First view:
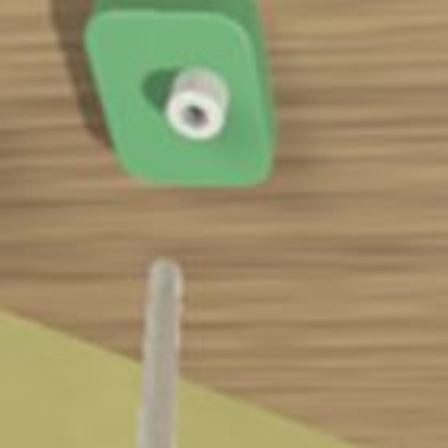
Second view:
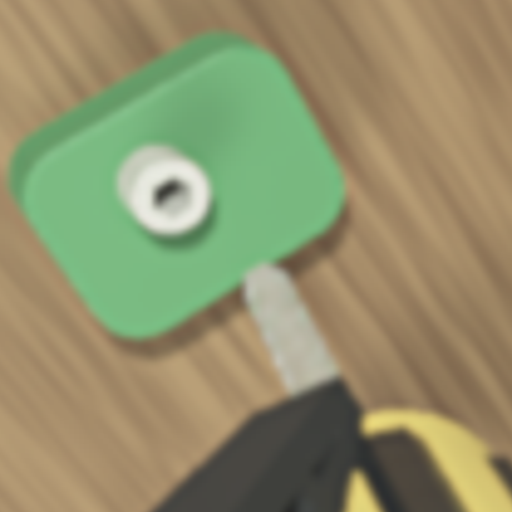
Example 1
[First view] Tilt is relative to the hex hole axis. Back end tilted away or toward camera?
toward
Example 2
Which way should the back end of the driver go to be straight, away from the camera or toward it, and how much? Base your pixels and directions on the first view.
Away from the camera, 12.1 degrees.
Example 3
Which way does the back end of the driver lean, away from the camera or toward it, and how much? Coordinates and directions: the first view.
Toward the camera, 12.1 degrees.
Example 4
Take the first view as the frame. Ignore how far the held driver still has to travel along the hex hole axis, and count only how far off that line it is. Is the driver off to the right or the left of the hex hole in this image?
The right
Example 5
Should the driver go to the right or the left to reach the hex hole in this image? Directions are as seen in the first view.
The left
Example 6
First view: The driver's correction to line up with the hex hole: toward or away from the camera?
Away
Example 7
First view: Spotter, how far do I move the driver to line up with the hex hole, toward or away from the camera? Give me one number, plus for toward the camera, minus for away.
-2.0 mm
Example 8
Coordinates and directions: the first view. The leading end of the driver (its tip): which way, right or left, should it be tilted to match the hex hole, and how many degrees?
Right, 6.7°
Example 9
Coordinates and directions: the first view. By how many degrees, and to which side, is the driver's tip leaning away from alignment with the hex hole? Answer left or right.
6.7 degrees, left
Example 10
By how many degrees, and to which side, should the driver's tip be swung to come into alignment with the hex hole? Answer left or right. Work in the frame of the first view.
6.7 degrees, right
